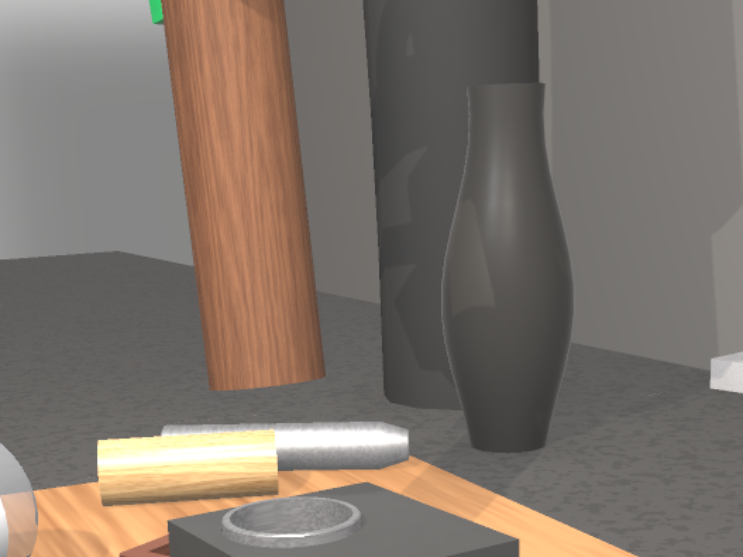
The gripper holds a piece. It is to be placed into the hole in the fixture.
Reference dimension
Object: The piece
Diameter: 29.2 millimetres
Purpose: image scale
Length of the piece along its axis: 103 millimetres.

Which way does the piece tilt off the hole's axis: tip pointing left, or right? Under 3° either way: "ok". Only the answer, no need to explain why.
Right
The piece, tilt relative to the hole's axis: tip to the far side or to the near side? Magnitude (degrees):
7° to the near side
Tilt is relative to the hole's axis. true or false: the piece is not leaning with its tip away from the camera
true
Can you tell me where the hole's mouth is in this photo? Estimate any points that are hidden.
(291, 515)
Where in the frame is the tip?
(267, 382)
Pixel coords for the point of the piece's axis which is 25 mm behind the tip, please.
(255, 282)
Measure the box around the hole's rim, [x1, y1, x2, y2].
[229, 498, 352, 533]
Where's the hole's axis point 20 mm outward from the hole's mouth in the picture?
(287, 439)
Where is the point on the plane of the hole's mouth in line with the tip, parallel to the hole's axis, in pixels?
(274, 516)
